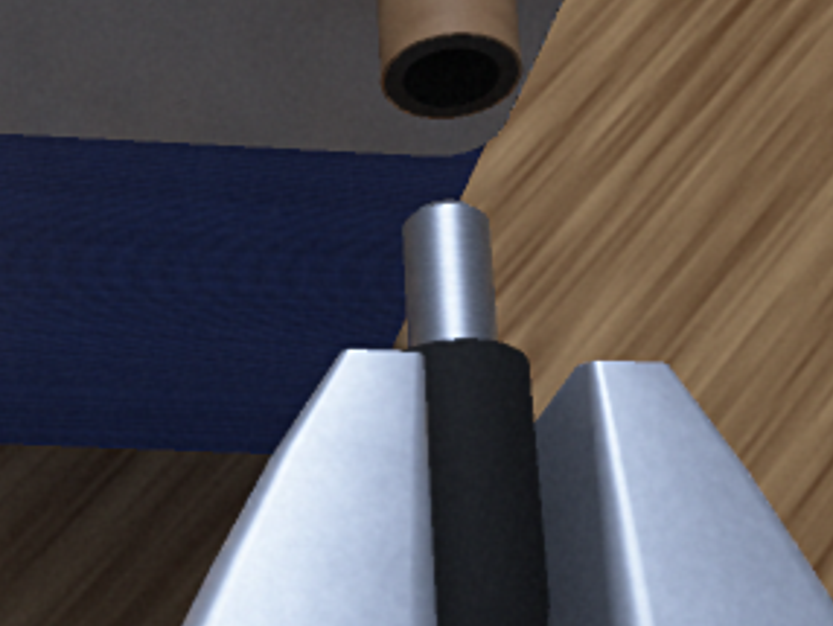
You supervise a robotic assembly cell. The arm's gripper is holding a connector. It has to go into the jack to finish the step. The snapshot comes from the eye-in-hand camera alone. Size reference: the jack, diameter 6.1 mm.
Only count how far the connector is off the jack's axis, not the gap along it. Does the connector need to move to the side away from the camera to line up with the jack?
No
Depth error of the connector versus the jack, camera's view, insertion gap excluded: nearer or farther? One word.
farther
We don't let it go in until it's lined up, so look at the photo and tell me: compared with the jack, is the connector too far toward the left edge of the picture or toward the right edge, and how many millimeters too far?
Toward the left edge, 0.9 mm
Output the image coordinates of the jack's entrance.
(450,77)
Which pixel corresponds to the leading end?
(445,216)
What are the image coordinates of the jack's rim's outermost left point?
(402,83)
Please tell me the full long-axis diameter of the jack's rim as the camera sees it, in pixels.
98 px
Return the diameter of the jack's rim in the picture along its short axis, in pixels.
58 px
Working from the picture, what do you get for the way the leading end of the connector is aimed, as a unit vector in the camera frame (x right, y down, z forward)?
[0.01, -0.93, 0.37]
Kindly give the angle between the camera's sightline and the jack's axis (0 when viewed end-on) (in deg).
53.6°
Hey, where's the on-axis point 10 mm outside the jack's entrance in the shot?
(460,213)
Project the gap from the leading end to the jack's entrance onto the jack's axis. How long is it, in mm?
7.9 mm
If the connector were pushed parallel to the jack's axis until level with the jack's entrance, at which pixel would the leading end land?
(438,112)
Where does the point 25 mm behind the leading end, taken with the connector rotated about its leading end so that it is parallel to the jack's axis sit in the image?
(468,590)
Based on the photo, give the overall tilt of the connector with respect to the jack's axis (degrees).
0.0°
